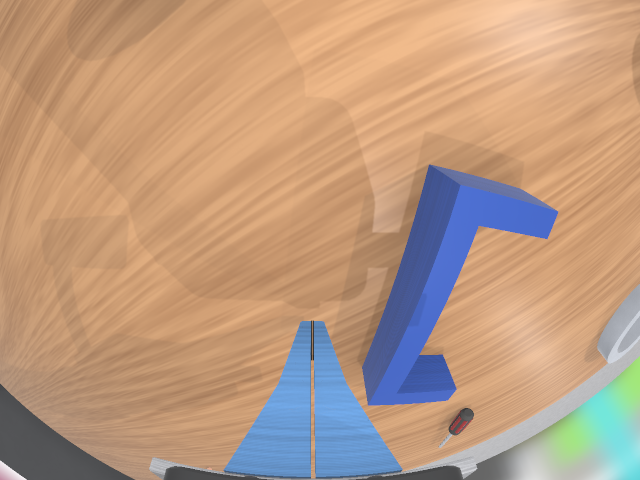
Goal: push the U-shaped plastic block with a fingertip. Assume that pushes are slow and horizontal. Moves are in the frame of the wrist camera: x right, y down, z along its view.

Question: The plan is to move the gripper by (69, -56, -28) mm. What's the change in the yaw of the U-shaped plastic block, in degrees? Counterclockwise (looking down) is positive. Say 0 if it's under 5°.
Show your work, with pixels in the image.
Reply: The push goes from (312, 323) to (461, 214).
In the image, it goes mostly right.
The center of mass is at (429, 309). Projected to the push's height, it's at (426, 303).
The push's line passes above the center of mass.
Pushing right, above the center of mass, turns it clockwise.
Answer: -15

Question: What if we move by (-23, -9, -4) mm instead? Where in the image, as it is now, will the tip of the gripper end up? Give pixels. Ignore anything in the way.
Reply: (267, 308)
